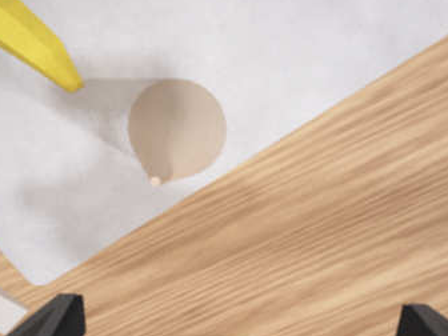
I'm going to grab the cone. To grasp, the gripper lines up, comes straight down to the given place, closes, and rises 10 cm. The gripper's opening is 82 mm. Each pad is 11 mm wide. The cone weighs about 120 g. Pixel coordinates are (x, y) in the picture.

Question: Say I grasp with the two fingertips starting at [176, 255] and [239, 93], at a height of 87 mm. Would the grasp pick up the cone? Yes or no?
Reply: No
